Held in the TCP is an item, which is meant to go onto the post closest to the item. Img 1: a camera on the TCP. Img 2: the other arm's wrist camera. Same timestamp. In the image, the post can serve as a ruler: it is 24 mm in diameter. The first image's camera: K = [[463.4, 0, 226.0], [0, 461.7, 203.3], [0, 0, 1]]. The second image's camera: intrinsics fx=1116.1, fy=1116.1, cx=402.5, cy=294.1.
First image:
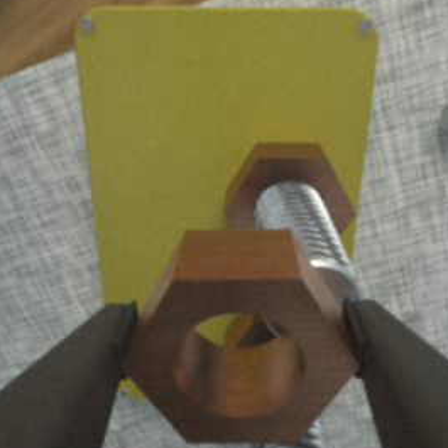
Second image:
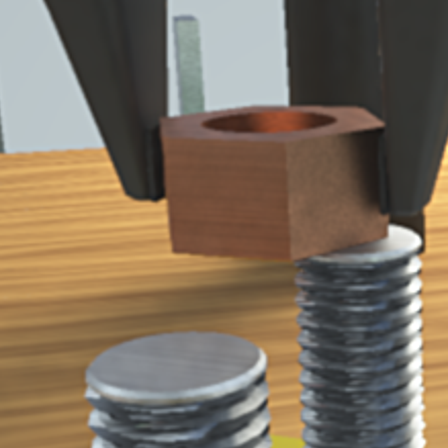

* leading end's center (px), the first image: [239, 305]
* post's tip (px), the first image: [312, 307]
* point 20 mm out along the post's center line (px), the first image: [327, 369]
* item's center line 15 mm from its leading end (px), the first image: [239, 349]
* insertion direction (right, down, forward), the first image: [0.03, -0.38, 0.93]
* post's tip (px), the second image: [357, 238]
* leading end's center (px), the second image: [275, 231]
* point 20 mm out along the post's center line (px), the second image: [353, 128]
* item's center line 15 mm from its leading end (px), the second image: [271, 151]
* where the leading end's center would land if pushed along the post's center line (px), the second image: [275, 231]
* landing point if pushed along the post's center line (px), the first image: [239, 304]
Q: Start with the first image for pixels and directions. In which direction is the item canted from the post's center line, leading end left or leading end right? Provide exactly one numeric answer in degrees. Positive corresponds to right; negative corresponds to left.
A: 0
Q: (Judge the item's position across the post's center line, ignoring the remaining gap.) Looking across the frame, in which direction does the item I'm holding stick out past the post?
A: To the left.
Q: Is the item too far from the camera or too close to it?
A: Too close to the camera, by 2.5 mm.
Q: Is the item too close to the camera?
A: Yes.
